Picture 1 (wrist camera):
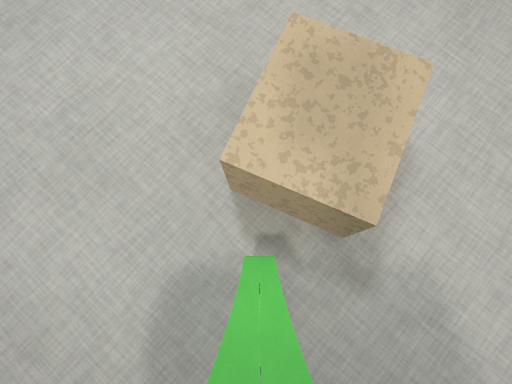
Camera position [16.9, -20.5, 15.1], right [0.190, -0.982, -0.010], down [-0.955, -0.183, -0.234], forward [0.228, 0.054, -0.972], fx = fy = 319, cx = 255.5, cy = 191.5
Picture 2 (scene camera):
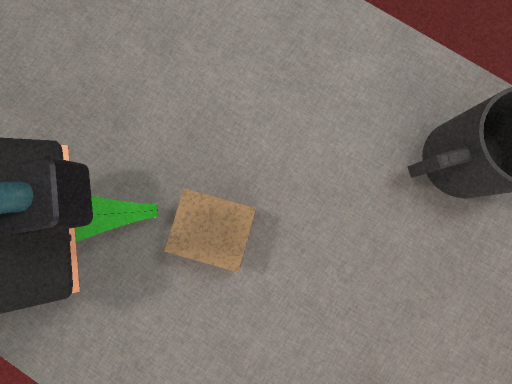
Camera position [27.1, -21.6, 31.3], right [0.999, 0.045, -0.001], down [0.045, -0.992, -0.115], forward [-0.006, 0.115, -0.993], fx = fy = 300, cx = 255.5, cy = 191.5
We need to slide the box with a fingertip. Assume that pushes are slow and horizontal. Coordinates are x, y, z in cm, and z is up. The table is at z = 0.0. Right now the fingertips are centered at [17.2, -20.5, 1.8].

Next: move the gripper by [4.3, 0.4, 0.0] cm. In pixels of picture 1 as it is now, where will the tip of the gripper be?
[268, 161]

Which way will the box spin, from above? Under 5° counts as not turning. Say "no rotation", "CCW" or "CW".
CW

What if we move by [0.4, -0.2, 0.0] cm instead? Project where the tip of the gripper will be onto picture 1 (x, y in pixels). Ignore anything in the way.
[267, 253]

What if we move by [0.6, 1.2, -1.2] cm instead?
[236, 244]
